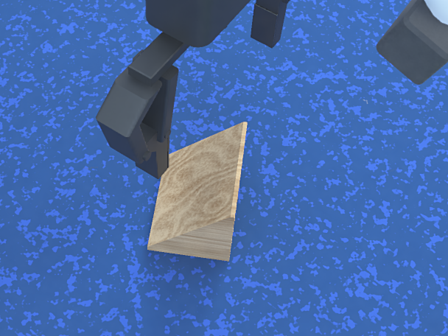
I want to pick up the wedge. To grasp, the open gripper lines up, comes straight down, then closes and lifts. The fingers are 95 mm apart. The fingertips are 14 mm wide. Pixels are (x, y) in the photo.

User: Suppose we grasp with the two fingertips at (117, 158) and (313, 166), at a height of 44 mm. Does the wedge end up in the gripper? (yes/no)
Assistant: no
